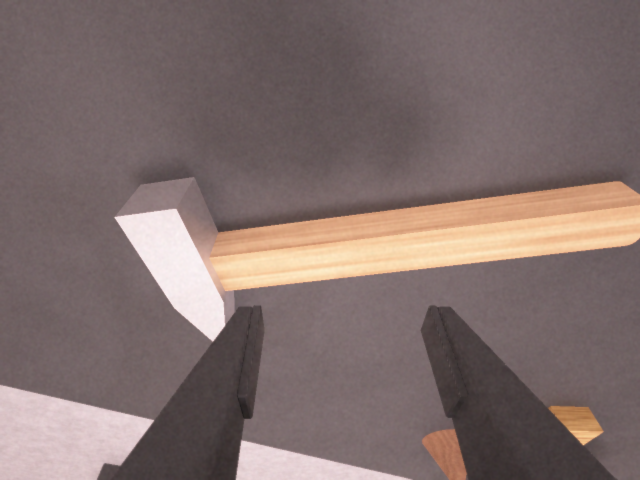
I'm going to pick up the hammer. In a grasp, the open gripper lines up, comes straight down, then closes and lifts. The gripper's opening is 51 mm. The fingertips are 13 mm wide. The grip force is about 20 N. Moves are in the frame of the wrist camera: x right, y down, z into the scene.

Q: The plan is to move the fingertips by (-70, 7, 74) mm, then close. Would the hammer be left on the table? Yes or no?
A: No

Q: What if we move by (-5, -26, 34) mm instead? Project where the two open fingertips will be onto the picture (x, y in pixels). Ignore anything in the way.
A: (264, 236) and (385, 237)

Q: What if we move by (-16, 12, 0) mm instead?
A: (213, 354) and (375, 354)

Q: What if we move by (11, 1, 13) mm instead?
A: (299, 311) and (442, 311)

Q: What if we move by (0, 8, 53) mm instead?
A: (282, 308) and (389, 308)
